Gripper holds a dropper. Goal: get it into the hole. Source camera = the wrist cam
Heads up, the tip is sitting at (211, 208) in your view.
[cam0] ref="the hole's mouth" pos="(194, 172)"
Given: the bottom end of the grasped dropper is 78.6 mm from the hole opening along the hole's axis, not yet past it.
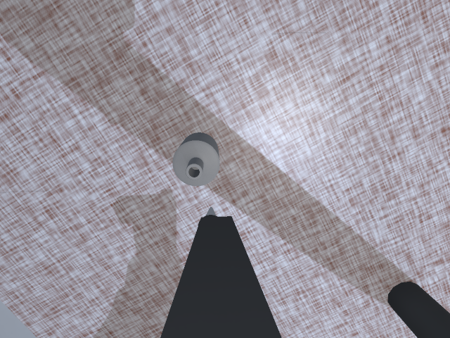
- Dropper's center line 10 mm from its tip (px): (211, 214)
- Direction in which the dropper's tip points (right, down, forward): [-0.05, -0.17, 0.98]
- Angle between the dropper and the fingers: 5 degrees
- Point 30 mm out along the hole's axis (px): (191, 183)
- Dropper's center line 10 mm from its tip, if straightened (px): (211, 216)
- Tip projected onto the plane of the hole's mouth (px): (211, 170)
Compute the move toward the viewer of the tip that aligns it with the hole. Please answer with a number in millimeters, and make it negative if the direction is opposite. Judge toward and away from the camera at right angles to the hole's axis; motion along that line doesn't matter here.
-3
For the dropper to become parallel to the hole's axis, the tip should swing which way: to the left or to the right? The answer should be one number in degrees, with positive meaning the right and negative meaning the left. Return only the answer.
-1
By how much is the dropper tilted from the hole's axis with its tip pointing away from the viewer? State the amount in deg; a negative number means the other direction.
+5
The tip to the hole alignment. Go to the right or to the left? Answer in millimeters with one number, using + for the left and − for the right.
+15
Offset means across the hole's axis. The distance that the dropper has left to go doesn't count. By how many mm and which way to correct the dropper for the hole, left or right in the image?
15 mm left
